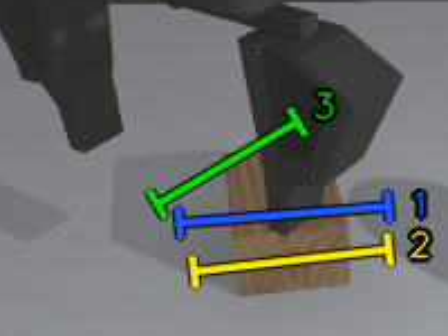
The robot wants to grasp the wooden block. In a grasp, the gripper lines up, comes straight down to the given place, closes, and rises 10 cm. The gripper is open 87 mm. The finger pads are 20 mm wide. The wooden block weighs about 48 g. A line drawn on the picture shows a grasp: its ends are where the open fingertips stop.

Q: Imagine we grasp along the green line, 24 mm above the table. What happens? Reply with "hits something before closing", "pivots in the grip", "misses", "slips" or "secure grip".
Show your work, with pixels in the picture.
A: Open fingertips: (157, 204) and (297, 121)
Way in: clear.
The fingers overlap it by 5 mm from their tips.
They meet a corner or a slope.
That's too steep for friction to hold.
Answer: slips
